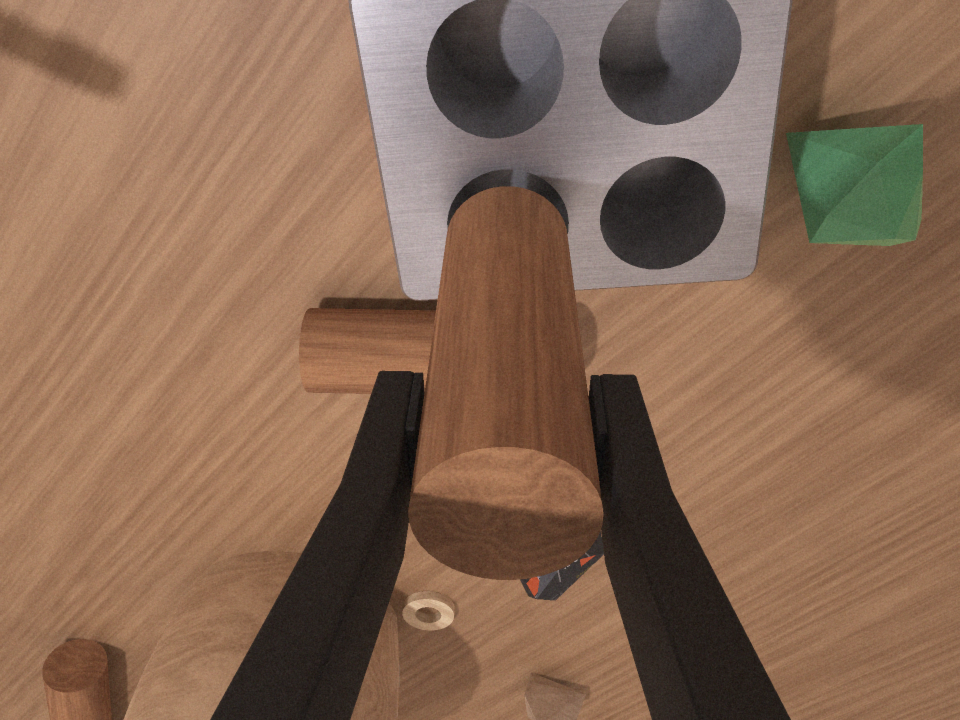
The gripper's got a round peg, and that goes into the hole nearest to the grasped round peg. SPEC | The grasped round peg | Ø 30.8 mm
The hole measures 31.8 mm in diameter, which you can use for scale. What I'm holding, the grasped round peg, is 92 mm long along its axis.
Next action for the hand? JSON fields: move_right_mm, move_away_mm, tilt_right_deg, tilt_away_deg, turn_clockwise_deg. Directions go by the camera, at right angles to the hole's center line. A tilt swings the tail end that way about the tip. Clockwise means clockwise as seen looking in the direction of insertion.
{"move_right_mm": 0.2, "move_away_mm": -0.1, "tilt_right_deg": 0, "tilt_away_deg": 0, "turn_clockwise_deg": 0}
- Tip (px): (506, 243)
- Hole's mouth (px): (507, 226)
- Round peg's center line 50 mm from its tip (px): (506, 361)
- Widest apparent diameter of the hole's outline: 121 px
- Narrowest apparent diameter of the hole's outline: 109 px
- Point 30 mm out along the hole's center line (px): (507, 286)
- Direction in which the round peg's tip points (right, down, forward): [0.03, -0.60, 0.80]
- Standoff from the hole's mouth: 8.8 mm
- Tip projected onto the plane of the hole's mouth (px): (507, 227)
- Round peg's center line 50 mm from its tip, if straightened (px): (505, 361)
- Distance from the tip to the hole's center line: 0.2 mm
